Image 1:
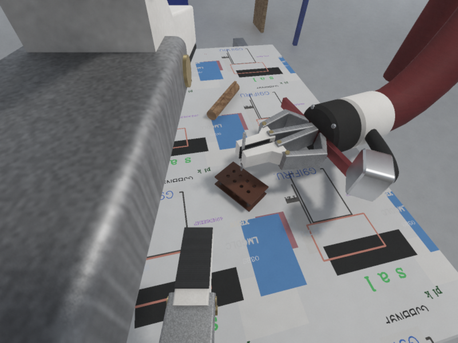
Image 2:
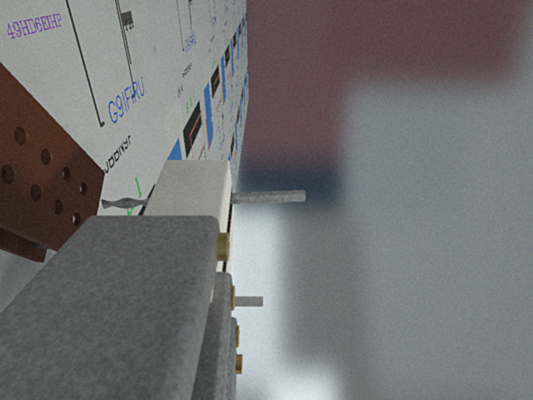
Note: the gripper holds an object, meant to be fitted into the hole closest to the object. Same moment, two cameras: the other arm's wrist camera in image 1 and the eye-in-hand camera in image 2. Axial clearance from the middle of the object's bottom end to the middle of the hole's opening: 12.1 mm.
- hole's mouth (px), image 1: (240, 175)
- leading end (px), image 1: (241, 169)
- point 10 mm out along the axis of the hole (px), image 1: (241, 170)
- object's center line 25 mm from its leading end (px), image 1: (242, 155)
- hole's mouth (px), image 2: (59, 207)
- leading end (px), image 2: (103, 204)
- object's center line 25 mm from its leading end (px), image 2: (194, 200)
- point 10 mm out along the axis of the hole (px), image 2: (95, 207)
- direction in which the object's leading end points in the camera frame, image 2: [-1.00, 0.04, -0.01]
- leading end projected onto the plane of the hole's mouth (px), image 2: (58, 204)
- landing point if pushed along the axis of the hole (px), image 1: (240, 176)
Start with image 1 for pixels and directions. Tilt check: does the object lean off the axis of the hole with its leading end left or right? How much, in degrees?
1° right
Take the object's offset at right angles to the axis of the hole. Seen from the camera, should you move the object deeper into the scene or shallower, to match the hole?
Deeper
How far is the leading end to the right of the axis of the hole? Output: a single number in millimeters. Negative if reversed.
0
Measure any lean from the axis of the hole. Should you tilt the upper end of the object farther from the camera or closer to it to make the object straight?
farther
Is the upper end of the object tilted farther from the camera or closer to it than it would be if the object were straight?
closer
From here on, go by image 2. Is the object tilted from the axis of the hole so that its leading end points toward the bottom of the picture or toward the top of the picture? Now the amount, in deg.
2° down
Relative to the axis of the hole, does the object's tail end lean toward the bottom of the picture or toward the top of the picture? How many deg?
2° up
